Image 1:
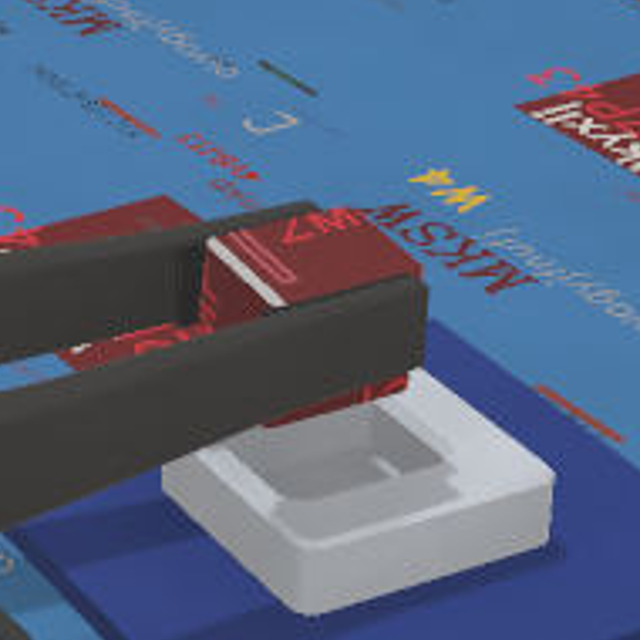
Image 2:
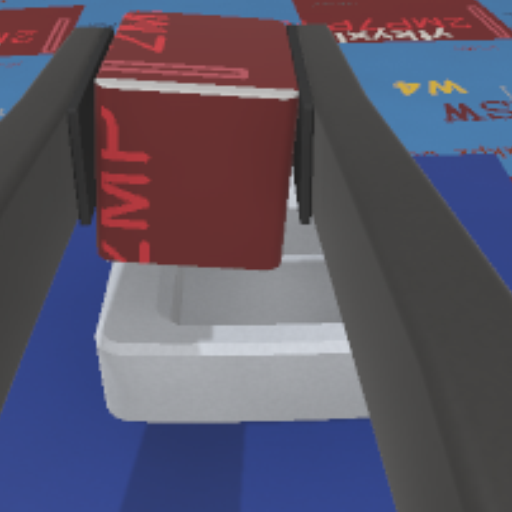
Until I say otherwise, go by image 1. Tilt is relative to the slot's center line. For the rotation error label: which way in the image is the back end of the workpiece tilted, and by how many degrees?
Right, 3°

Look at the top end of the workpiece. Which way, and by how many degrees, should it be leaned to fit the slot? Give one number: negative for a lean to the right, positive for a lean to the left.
+3°

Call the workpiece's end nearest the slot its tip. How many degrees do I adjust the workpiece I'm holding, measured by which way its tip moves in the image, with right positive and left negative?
3°

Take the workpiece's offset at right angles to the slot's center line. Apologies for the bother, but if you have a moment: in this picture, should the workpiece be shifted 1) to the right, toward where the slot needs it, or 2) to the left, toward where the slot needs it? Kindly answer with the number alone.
1

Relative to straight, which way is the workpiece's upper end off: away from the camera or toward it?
Its upper end is off toward the camera.

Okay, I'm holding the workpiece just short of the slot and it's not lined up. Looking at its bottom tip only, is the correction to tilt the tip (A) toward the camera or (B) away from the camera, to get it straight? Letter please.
A

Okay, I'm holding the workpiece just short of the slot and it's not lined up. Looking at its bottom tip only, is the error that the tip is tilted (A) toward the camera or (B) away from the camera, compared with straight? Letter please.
B

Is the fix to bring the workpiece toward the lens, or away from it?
Toward the lens, 7.7 mm.

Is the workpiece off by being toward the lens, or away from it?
Away from the lens, 7.7 mm.
